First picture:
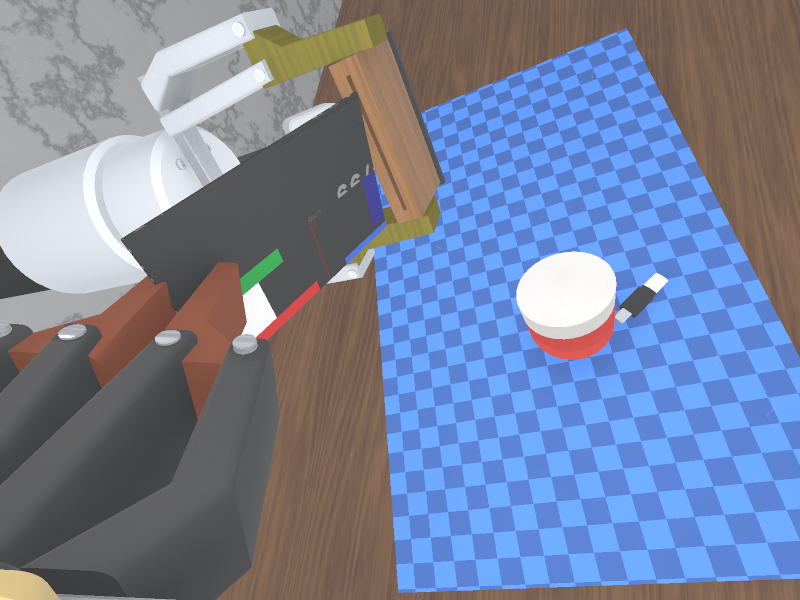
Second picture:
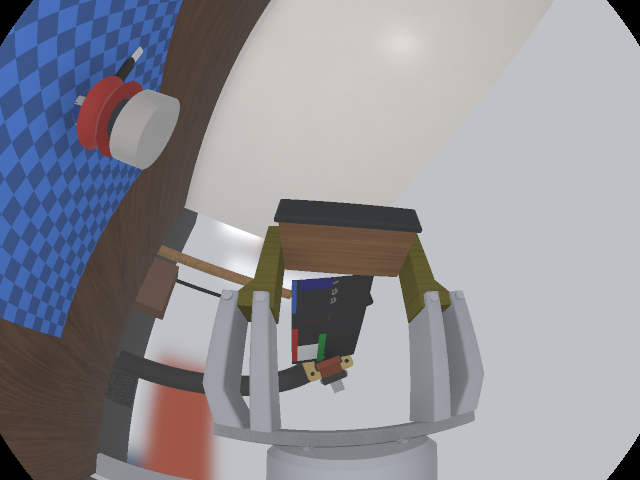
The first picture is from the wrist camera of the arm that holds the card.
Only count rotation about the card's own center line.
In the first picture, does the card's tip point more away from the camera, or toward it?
Away

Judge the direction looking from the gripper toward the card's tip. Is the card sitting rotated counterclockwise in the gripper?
Yes

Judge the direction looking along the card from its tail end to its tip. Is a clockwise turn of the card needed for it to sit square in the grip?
Yes

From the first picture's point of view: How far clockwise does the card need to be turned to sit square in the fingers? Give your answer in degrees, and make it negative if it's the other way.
14
